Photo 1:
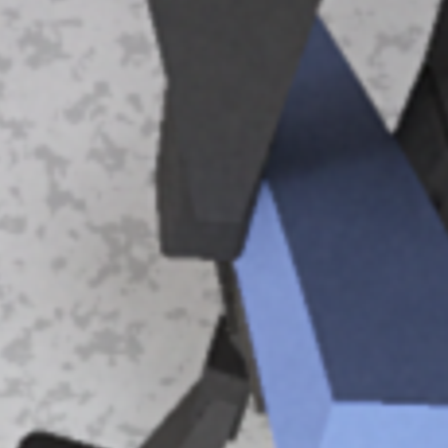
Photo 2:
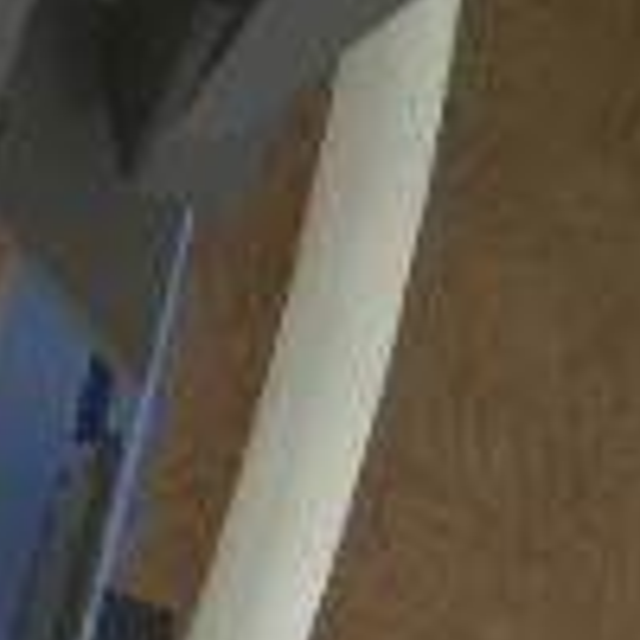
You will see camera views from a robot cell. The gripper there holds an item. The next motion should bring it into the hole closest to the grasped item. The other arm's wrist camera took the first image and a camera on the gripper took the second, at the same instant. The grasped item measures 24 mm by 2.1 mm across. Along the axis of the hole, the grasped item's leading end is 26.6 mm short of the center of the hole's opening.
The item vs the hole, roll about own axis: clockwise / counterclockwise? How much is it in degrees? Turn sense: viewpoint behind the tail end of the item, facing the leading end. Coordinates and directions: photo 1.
0°

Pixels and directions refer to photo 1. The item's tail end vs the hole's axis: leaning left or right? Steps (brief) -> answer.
Leading end at [225, 290]
10 mm back along its center line: [251, 327]
If it were straight, that would be at [219, 334]
The difference has a component of 31.0 px right
At about 5.62 px/mm, that's 31.0 / 5.62 = 5.5 mm
Its tail end leans asin(5.5 / 10) = 33° that way, so its leading end points left
Final answer: right

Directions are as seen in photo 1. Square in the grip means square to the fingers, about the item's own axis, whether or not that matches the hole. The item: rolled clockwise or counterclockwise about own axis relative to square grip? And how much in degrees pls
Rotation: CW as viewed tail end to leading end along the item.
clockwise, 24°

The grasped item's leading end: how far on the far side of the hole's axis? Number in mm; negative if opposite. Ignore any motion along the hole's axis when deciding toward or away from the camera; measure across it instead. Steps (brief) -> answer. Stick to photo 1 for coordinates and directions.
Photo 1: leading end at [225, 290], hole at [240, 147]
Photo 2: leading end at [165, 262], hole at [113, 330]
Let g be the gap along the axis, d the offset away from photo 1's camera, and s the offset to the right in photo 1
s ≈ 0.8 mm
In photo 1 it looks 24.8 mm out along the axis: 0.89 g - 0.46 d = 24.8
In photo 2 it looks 7.6 mm out along the axis: 0.38 g + 0.81 d - 0.45 s = 7.6
Solving: g = 26.5 mm, d = -2.6 mm
Final answer: -2.6

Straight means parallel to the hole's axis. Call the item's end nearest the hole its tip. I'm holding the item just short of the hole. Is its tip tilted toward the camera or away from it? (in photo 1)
Toward the camera.
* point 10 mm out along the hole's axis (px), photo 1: [233, 200]
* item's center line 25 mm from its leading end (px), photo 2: [47, 105]
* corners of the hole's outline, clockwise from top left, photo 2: [124, 221], [152, 230], [101, 446], [71, 437]
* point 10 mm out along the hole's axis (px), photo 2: [134, 298]
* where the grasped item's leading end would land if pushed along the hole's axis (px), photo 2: [105, 354]
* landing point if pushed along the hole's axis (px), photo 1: [244, 155]
